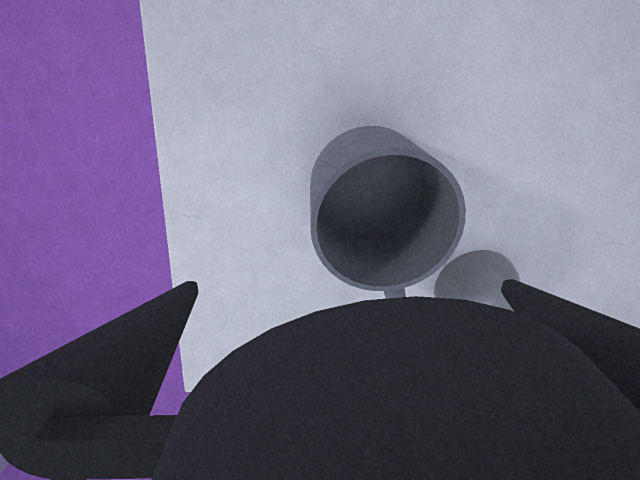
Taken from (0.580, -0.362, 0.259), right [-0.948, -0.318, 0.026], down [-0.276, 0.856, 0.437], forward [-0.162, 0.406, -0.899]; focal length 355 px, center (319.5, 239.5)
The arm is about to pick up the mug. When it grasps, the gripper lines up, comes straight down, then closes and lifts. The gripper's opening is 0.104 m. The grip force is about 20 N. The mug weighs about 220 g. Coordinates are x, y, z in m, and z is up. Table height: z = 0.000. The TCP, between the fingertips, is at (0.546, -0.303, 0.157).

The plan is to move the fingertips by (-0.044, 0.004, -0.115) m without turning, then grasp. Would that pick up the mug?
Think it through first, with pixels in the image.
Open fingertips: (314, 211) and (471, 211)
Their height above the table: 0.041 m
Way in: a finger hits the mug at (315, 231).
Answer: No.
